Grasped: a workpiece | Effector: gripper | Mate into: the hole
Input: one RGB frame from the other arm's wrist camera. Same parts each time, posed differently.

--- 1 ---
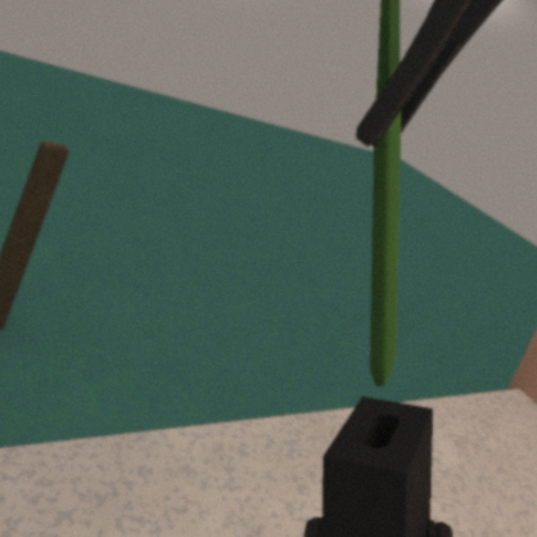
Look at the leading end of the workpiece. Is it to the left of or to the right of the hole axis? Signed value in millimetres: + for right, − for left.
0.0
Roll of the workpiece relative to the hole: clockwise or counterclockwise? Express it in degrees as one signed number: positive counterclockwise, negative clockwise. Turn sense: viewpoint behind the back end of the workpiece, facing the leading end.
0
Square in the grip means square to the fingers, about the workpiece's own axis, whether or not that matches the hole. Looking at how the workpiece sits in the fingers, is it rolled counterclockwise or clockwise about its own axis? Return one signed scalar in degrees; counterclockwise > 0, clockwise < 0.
0
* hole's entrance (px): (381, 430)

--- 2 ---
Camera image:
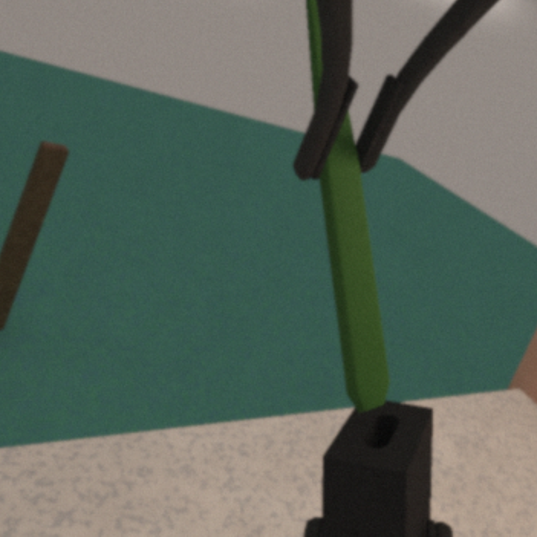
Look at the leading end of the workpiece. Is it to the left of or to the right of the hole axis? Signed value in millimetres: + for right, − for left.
-2.4
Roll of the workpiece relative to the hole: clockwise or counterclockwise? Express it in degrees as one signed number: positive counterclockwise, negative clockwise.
-30
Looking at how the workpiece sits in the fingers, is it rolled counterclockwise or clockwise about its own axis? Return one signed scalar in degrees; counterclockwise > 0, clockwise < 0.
1
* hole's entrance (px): (381, 430)

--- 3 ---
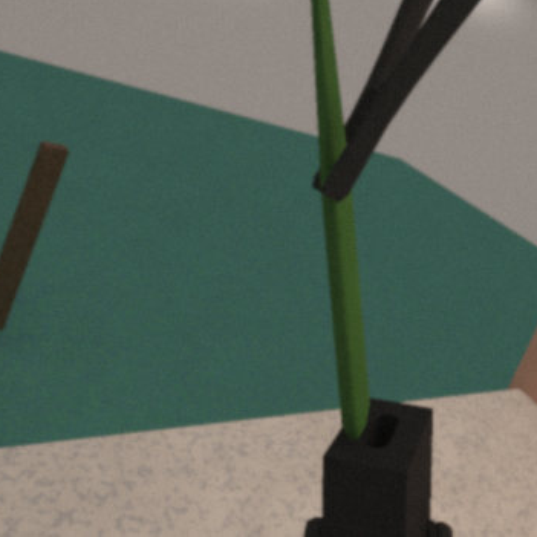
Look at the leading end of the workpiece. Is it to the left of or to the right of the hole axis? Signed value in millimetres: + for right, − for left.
-5.3
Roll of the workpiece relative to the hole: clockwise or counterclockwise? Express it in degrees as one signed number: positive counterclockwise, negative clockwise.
0
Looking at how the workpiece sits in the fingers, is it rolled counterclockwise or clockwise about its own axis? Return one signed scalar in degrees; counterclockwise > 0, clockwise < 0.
-31
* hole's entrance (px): (381, 430)

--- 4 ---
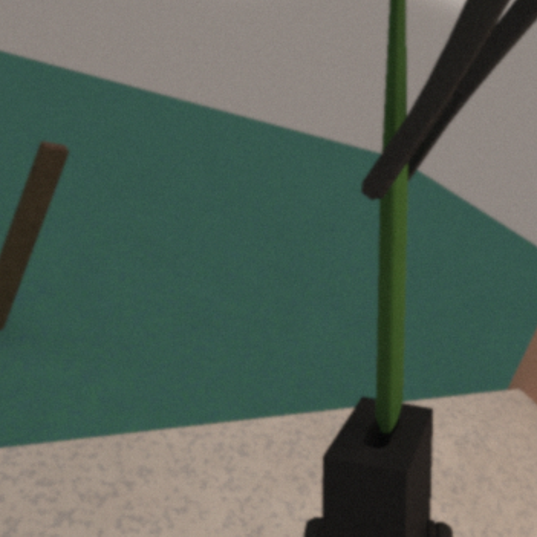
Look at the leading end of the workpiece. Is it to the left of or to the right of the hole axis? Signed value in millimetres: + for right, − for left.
1.6
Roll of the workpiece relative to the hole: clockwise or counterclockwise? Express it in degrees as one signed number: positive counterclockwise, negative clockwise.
-3
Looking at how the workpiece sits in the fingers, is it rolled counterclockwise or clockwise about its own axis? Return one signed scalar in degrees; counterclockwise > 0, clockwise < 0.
0
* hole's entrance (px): (381, 430)
